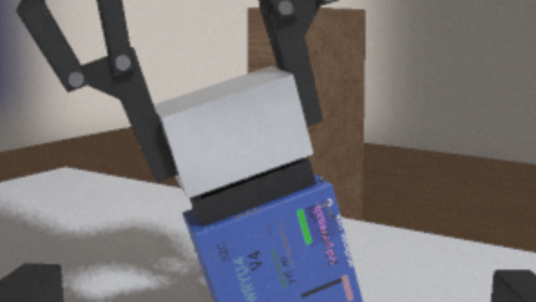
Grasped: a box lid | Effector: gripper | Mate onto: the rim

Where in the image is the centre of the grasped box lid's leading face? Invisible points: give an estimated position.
(242, 166)
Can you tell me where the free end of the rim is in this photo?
(246, 174)
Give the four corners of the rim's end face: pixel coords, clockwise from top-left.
(185, 188), (291, 149), (310, 160), (195, 202)
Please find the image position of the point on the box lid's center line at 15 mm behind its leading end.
(230, 125)
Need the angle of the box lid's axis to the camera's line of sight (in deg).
72
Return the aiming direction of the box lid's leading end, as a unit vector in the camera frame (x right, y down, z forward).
[0.25, 0.89, 0.37]
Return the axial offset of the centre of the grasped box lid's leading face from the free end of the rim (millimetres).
1.6
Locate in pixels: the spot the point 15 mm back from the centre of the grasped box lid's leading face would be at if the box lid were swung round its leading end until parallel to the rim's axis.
(229, 125)
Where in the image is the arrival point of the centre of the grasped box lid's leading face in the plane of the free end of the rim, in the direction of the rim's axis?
(243, 171)
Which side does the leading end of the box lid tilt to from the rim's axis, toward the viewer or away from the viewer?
away
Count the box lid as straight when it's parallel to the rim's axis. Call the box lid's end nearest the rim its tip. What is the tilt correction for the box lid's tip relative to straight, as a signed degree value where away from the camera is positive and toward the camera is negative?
-3°
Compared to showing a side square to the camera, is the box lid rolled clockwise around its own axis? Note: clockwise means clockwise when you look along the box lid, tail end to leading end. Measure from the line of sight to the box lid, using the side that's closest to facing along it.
no
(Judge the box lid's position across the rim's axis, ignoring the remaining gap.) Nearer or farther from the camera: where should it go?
nearer
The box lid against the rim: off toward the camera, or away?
away
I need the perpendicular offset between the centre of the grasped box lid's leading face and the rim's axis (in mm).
5.0
